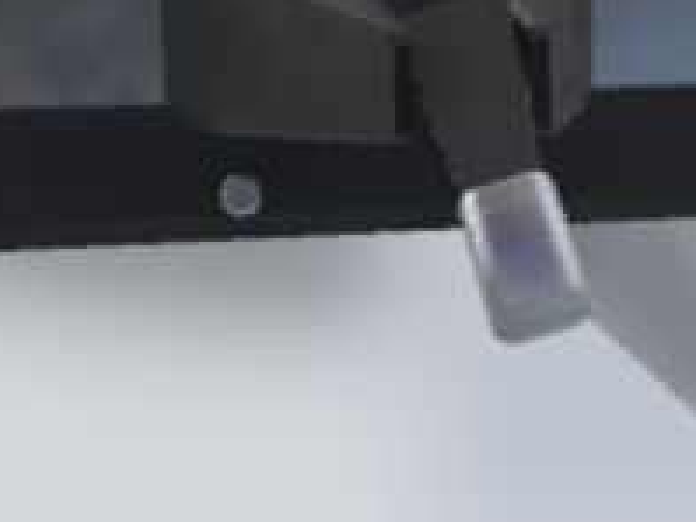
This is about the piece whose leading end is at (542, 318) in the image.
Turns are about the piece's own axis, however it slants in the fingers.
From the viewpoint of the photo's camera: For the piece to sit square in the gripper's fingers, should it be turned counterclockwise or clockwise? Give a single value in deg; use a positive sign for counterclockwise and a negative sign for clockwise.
-19
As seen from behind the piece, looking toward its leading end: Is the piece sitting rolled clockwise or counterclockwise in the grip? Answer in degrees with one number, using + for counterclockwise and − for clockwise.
-19
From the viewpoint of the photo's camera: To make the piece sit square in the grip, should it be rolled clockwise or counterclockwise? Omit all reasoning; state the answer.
clockwise
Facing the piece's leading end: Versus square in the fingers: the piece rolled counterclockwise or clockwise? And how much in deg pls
19° counterclockwise
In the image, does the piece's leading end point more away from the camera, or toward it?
toward
